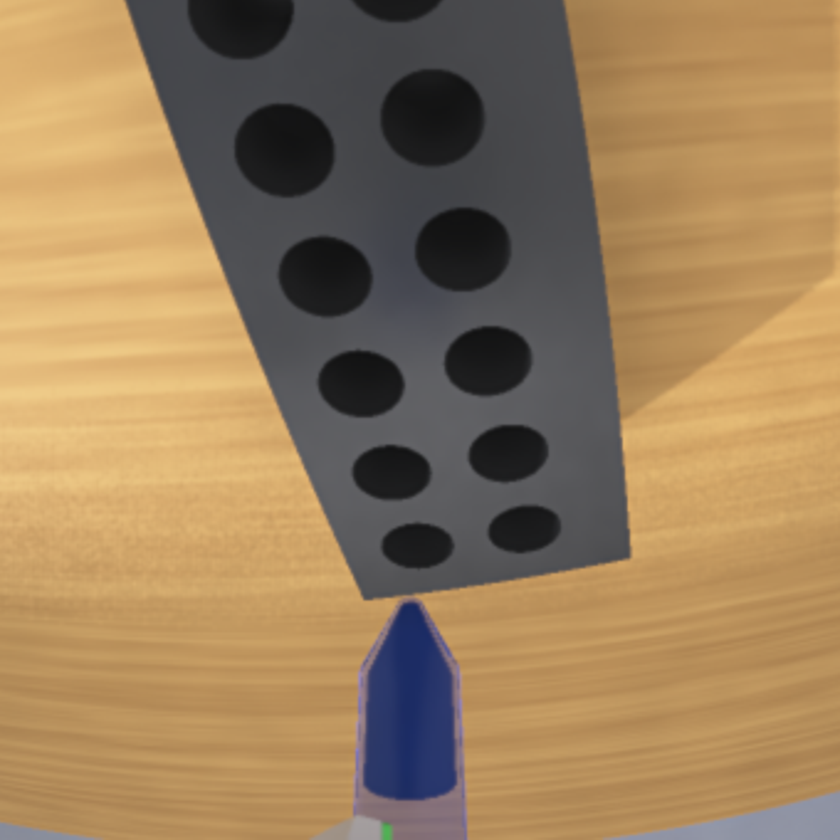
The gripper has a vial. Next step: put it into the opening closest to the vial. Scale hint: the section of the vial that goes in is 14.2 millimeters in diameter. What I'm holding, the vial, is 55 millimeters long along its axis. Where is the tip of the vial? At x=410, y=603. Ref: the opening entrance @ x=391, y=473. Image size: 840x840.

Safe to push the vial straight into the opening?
Not yet. Shift the vial 3 mm left and 6 mm farther from the camera. Then push it straight in.
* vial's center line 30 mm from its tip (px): x=409, y=779
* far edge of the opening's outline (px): x=391, y=500
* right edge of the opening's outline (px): x=431, y=474
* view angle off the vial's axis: 54°
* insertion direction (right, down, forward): [0.01, -0.49, 0.87]
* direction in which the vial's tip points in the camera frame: [0.00, -0.48, 0.88]
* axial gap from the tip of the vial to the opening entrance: 35 mm
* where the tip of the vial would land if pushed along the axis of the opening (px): x=411, y=449
